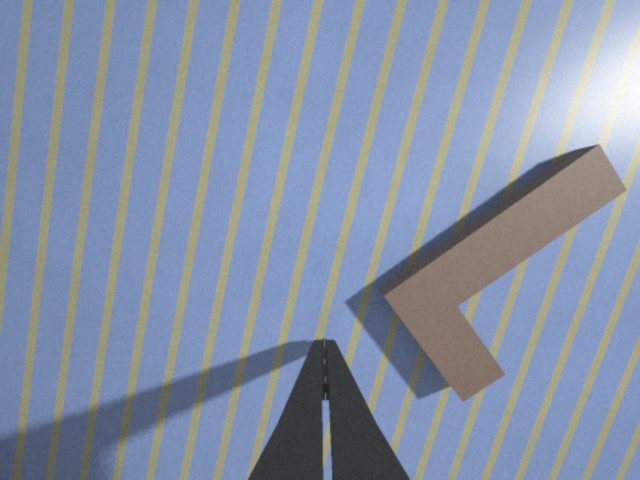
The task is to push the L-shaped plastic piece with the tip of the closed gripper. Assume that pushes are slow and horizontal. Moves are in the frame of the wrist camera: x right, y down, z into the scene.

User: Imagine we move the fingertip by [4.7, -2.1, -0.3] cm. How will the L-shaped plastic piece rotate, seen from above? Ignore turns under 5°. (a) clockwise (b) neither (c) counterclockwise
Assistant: b
